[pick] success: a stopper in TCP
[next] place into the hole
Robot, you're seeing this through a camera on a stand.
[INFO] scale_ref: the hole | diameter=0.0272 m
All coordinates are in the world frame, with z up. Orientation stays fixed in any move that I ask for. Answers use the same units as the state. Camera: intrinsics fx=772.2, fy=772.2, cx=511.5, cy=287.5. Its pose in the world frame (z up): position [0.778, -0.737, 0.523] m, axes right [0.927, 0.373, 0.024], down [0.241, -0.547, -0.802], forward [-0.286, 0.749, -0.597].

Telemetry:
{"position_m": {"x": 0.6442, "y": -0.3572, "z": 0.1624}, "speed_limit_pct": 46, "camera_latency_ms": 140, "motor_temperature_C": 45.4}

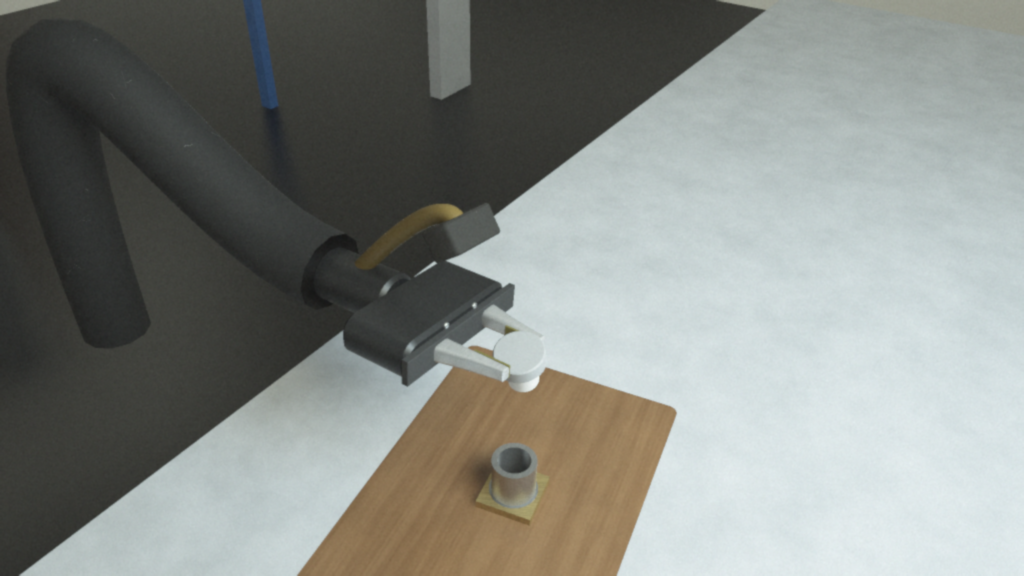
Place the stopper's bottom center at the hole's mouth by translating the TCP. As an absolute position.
{"x": 0.6392, "y": -0.3558, "z": 0.0702}
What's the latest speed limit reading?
46%
